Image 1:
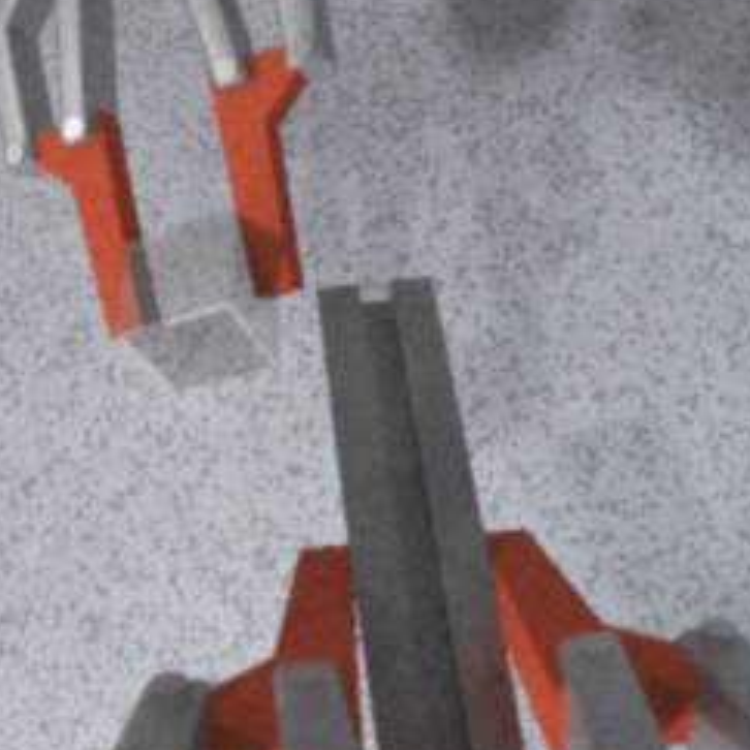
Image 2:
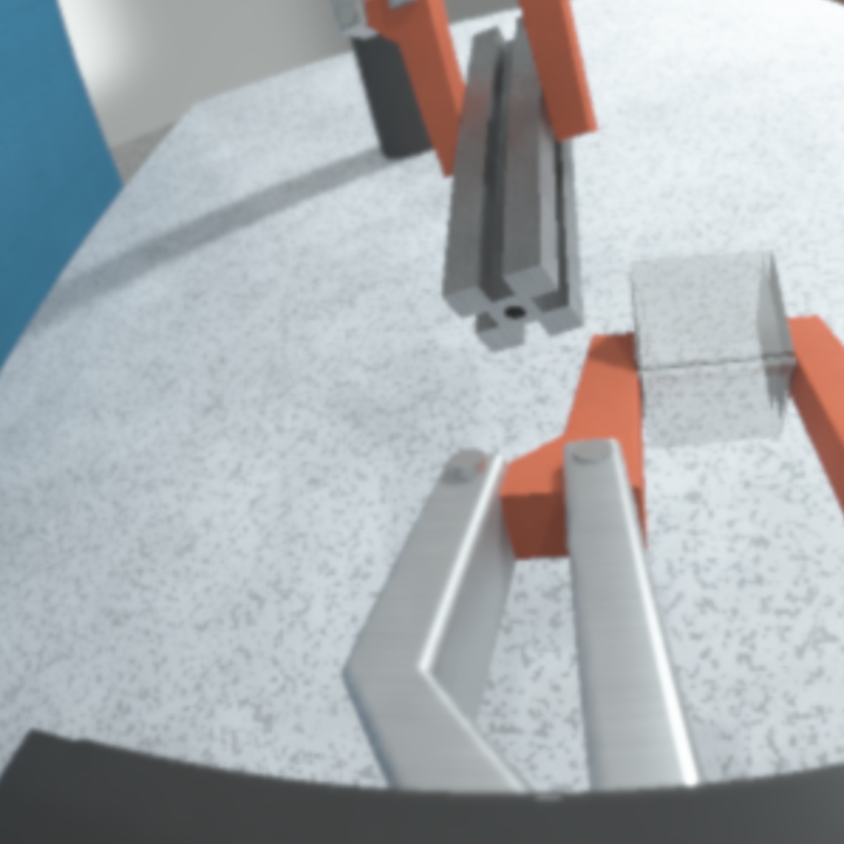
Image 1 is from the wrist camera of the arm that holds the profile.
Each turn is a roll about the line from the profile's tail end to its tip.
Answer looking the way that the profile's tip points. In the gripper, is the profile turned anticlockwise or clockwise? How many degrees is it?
0°

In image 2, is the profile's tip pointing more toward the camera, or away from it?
toward
